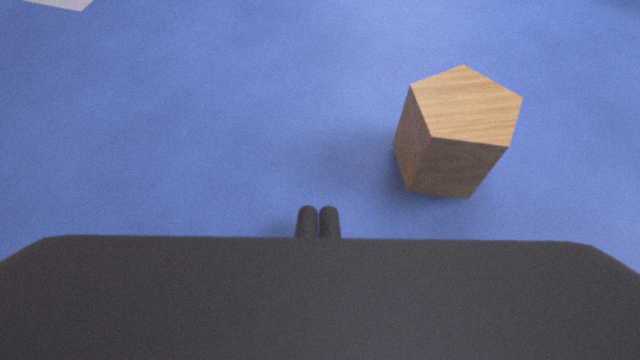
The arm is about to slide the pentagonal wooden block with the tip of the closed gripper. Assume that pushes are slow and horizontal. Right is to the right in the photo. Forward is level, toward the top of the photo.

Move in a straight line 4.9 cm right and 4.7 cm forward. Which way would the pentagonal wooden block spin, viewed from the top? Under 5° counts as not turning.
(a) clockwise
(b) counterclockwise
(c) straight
a
